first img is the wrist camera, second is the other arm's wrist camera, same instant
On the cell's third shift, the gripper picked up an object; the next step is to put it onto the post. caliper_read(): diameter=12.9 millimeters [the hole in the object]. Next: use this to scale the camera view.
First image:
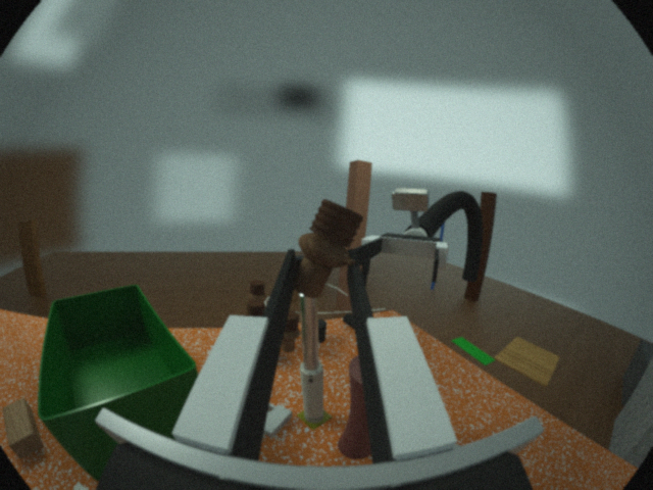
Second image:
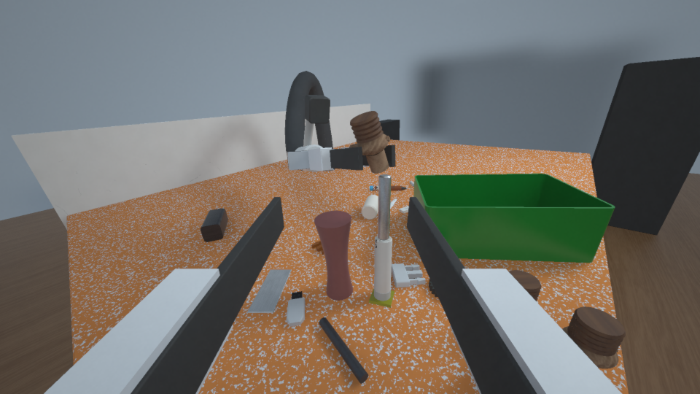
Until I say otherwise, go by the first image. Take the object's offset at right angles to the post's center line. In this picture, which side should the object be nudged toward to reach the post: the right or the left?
It should be nudged toward the right.

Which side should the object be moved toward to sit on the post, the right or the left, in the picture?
right

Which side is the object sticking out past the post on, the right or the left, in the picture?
left

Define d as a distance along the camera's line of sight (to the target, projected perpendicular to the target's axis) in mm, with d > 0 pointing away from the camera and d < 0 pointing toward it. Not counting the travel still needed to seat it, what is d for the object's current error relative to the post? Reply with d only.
-9.7

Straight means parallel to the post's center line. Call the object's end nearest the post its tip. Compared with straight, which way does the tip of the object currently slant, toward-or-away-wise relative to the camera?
Toward the camera

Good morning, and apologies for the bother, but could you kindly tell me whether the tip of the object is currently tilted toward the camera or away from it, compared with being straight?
Toward

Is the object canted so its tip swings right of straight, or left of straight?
Left
